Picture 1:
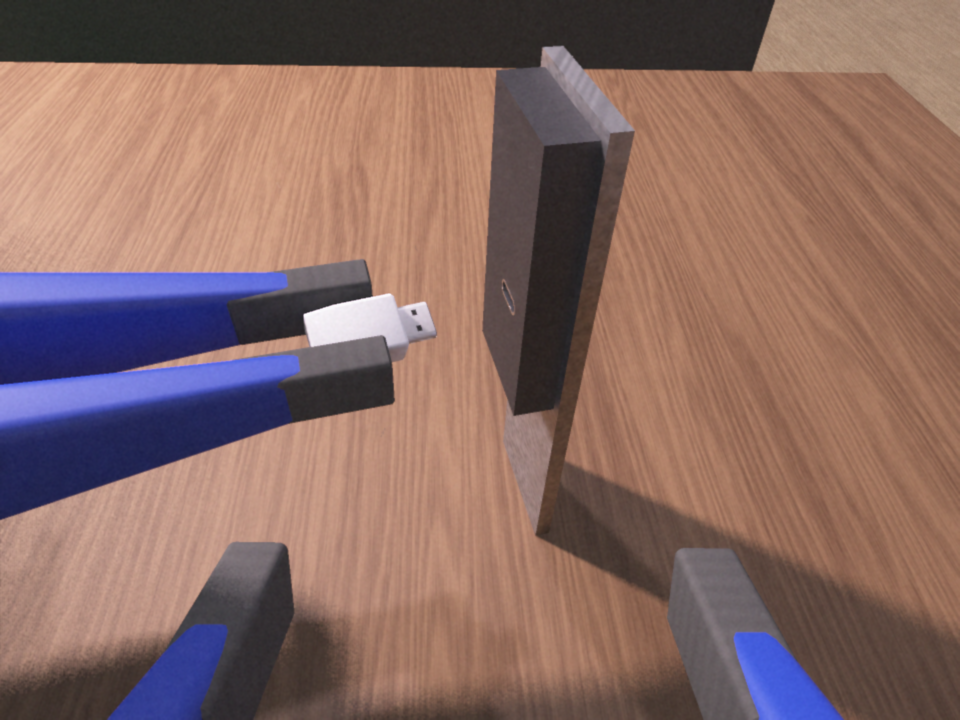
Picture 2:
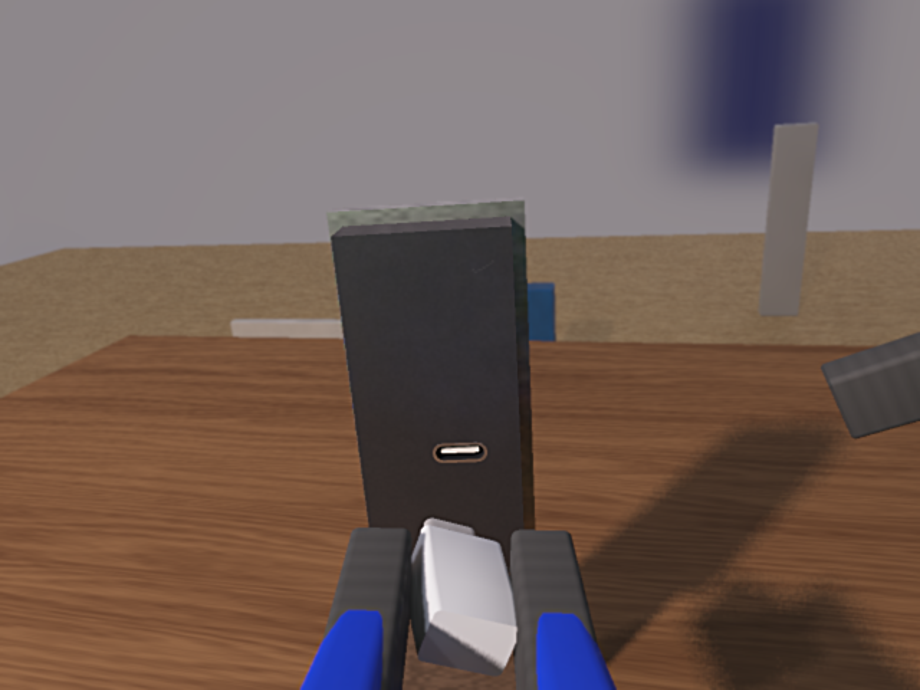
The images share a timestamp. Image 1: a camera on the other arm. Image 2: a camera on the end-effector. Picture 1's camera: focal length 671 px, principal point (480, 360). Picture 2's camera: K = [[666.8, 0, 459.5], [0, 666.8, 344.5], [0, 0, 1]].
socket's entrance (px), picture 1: (508, 296)
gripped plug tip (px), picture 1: (431, 319)
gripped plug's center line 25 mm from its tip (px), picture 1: (311, 346)
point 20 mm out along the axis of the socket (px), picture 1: (412, 309)
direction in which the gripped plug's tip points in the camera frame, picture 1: [0.92, -0.23, 0.32]
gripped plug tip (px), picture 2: (449, 528)
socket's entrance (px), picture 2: (459, 452)
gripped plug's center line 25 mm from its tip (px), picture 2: (468, 644)
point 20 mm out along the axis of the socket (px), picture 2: (454, 518)
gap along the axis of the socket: 16.1 mm
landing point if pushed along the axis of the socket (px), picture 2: (454, 474)
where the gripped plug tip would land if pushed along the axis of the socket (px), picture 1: (505, 309)

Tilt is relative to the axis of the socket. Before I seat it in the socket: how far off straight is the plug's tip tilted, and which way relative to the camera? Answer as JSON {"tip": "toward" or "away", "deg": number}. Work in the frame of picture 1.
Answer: {"tip": "away", "deg": 8}

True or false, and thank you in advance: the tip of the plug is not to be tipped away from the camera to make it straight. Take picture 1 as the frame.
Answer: True

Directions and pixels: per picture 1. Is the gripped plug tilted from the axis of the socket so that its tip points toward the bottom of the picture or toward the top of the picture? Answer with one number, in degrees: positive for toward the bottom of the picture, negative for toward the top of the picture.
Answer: -4

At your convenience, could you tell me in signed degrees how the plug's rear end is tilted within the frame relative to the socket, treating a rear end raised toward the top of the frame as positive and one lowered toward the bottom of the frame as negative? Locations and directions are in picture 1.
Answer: -4°

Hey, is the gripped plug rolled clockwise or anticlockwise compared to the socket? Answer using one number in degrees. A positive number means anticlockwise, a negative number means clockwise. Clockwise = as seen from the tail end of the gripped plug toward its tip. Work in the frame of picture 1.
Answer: -23

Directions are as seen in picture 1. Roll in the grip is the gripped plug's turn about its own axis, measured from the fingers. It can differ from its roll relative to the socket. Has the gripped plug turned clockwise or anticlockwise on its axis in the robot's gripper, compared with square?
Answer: clockwise

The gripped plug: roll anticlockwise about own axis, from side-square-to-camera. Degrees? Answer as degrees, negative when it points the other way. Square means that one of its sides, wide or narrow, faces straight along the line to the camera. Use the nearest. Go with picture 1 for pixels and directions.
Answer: 23

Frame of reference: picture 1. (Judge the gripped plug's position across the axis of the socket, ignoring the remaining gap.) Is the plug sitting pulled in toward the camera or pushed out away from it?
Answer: Pushed out away from the camera, 3.9 mm.

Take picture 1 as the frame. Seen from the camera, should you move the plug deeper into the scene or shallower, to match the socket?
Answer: Shallower

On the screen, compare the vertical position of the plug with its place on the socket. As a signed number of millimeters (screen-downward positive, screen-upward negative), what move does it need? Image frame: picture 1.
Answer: -2.4 mm

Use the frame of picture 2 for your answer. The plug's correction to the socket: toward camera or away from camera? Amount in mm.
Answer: Toward camera, 4.6 mm.

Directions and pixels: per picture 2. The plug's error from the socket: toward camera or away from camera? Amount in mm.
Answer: Away from camera, 4.6 mm.

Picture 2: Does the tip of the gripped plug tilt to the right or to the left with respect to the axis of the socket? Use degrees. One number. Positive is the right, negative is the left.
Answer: -8

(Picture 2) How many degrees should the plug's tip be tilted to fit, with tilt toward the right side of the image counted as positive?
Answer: 8°

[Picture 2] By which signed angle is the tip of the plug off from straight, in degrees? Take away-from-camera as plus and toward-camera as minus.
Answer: +3°

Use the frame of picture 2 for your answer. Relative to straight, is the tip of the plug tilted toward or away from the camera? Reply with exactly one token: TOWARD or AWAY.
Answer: AWAY
